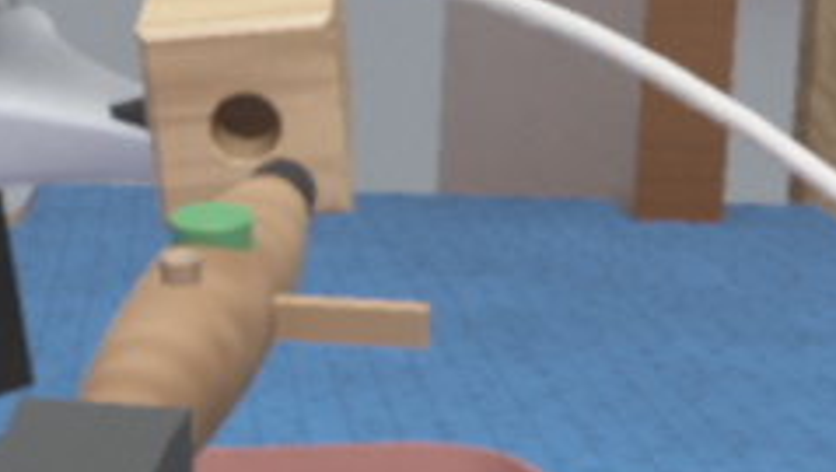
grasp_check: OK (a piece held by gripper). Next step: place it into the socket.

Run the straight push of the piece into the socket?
No. Swing the piece's rear end 10.0° right and 2.1° closer to the camera, pivoting on its tip. Shift the piece 3.3 mm left and 2.0 mm closer to the camera. Then guide it straight in.
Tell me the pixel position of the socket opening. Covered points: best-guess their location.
(245, 128)
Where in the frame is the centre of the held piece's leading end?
(284, 187)
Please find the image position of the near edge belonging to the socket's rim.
(249, 94)
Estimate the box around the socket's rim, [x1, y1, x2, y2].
[209, 93, 281, 163]
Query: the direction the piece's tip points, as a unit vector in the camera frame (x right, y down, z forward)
[0.19, -0.39, 0.90]
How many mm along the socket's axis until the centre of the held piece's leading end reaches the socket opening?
6.5 mm
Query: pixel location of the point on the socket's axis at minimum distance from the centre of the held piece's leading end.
(241, 155)
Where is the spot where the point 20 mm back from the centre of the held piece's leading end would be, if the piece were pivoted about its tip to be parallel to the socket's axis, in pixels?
(276, 284)
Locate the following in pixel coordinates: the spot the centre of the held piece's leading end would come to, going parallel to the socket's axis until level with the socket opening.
(287, 159)
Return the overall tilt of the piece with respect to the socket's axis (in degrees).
10.3
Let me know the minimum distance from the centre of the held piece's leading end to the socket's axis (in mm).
3.9
